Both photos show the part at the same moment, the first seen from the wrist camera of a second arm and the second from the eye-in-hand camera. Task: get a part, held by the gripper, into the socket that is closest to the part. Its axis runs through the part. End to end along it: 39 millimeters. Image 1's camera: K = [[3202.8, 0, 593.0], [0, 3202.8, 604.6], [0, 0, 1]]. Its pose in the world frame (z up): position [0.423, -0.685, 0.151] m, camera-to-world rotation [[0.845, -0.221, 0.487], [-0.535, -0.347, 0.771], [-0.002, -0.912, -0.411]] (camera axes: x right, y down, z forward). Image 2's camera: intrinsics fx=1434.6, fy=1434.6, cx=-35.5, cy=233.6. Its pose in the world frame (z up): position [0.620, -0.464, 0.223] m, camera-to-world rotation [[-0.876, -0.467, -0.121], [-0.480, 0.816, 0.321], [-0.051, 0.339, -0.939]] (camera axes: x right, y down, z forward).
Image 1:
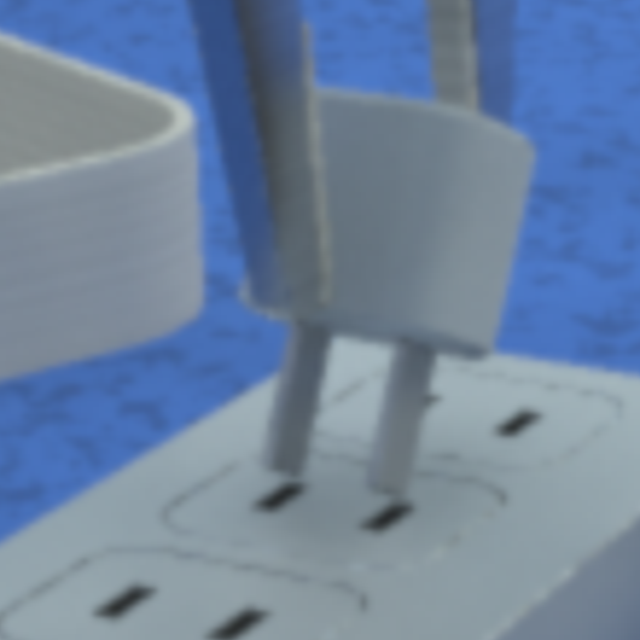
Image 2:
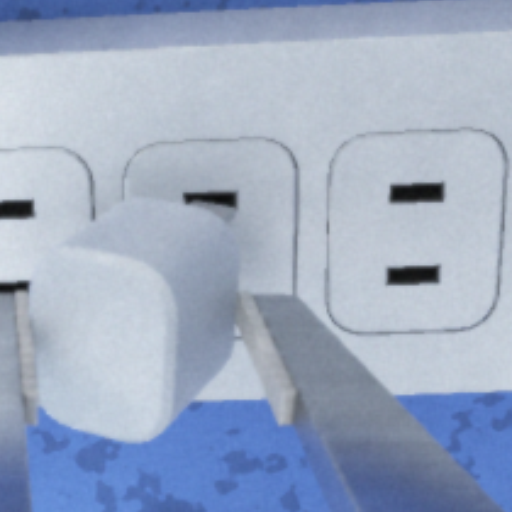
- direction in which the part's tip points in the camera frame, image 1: [-0.21, 0.98, -0.01]
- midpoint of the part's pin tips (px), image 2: (212, 249)
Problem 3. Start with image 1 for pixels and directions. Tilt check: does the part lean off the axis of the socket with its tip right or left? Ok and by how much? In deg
left, 14 deg
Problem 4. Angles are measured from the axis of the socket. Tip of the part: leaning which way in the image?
Left
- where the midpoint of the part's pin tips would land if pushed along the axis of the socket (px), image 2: (210, 243)
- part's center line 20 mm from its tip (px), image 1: (373, 292)
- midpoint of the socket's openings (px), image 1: (334, 506)
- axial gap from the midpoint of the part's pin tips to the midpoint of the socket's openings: 2.6 mm
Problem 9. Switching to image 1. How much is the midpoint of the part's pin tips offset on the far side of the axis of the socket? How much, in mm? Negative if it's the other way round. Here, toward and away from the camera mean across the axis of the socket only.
0.1
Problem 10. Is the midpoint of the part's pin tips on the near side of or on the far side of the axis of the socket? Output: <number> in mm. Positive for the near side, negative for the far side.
-0.1
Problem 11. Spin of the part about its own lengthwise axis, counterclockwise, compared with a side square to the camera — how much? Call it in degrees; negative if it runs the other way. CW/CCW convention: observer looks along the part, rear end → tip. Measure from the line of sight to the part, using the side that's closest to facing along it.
-31
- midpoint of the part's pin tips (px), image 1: (332, 482)
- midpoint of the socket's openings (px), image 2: (210, 242)
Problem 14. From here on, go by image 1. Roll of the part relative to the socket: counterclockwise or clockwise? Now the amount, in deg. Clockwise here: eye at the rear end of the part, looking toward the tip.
clockwise, 4 deg
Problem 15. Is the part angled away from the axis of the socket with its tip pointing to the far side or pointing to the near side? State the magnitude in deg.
near side, 24 deg
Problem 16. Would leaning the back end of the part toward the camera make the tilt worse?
No
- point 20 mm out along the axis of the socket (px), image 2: (227, 294)
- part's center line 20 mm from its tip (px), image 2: (157, 296)
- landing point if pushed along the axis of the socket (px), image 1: (333, 506)
